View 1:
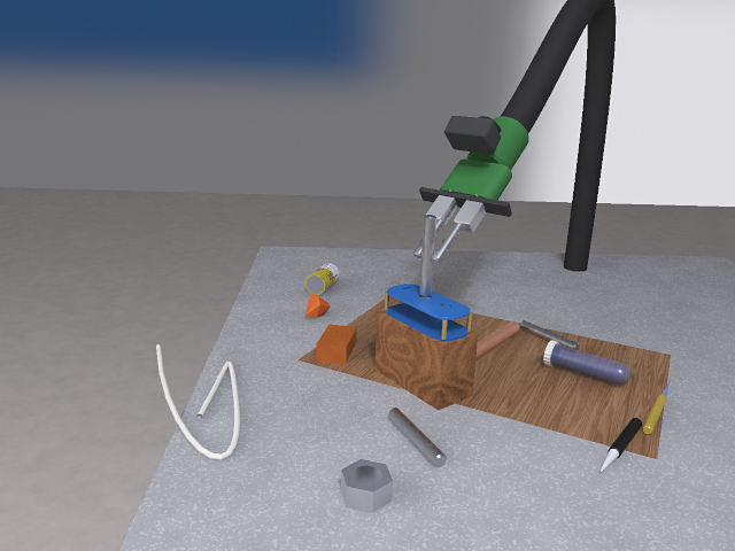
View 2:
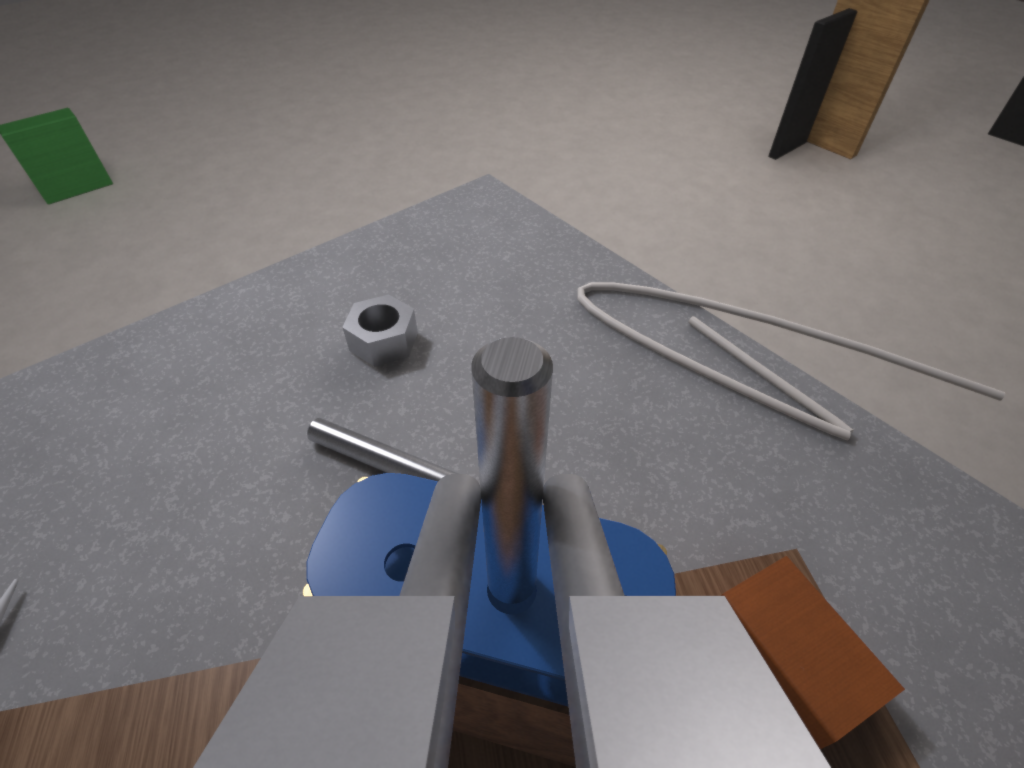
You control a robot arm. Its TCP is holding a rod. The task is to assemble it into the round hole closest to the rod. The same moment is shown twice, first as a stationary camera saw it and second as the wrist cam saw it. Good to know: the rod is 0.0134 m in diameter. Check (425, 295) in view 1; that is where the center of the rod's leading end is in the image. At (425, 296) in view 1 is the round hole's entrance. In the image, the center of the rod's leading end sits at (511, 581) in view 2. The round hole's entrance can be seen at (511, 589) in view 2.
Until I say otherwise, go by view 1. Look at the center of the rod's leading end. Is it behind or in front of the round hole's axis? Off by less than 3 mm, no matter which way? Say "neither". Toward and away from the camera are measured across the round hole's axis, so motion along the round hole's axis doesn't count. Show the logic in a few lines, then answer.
View 1: lower end at (425, 295), round hole at (425, 296)
View 2: lower end at (511, 581), round hole at (511, 589)
Let g be the gap along the axis, d the offset away from view 1's camera, and s the offset to the right in view 1
s ≈ -0.6 mm
In view 1 it looks 1.6 mm out along the axis: 0.94 g + 0.35 d = 1.6
In view 2 it looks 1.9 mm out along the axis: 0.37 g - 0.78 d - 0.5 s = 1.9
Solving: g = 2.1 mm, d = -1.1 mm
Final answer: neither
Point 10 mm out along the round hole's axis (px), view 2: (511, 574)
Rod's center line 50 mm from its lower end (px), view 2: (512, 486)
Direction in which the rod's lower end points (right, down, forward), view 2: [0.00, 0.66, 0.75]
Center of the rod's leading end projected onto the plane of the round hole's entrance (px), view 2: (511, 584)
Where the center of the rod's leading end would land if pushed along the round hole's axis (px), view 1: (425, 296)
